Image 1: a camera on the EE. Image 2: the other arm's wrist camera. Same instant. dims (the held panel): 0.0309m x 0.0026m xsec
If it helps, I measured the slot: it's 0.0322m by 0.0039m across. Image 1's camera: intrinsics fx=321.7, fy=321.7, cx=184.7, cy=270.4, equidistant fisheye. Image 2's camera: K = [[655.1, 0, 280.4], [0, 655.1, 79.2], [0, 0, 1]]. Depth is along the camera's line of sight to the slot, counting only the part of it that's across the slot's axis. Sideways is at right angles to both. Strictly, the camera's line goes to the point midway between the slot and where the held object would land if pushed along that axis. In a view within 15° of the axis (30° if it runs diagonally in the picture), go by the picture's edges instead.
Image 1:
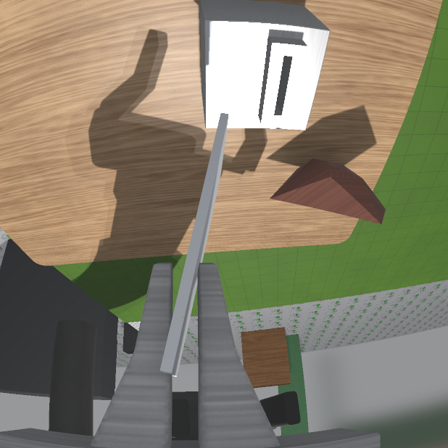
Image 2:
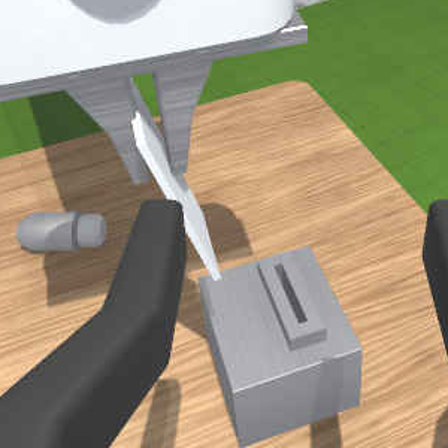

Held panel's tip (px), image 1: x=221, y=145
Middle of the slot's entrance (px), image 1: x=282, y=87
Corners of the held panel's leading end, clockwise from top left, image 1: x=220, y=112, x=228, y=113, x=221, y=172, x=214, y=171
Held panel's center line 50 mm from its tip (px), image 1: x=191, y=279
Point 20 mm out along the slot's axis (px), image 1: x=294, y=111
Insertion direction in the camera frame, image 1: [-0.02, -0.88, 0.47]
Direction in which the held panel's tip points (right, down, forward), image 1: [0.21, -0.92, 0.34]
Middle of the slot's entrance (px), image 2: x=289, y=292
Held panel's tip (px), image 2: x=208, y=245
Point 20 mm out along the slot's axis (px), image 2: x=288, y=259
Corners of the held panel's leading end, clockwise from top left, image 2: x=196, y=215, x=202, y=213, x=221, y=278, x=214, y=281
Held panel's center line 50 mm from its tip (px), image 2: x=163, y=163
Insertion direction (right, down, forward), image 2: [0.04, 0.84, 0.54]
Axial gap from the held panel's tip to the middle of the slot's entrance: 41.1 mm
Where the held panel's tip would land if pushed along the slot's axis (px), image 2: x=218, y=316
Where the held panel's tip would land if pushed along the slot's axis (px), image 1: x=212, y=87
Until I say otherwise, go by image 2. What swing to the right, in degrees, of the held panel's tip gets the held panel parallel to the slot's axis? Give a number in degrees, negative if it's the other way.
-12
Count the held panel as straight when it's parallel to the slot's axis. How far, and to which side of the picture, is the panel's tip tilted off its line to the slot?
12° to the right
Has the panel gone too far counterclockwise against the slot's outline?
No
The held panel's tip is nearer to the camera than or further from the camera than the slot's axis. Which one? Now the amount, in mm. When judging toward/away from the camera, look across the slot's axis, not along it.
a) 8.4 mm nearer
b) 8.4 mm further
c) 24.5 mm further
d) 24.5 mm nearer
a
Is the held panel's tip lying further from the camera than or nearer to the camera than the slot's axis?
Nearer
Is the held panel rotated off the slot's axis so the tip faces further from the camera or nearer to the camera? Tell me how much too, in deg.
Further, 10°
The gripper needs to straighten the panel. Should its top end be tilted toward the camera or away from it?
away
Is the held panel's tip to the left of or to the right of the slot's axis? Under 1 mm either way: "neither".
Left
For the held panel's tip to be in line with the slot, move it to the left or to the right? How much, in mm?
Right, 30.6 mm
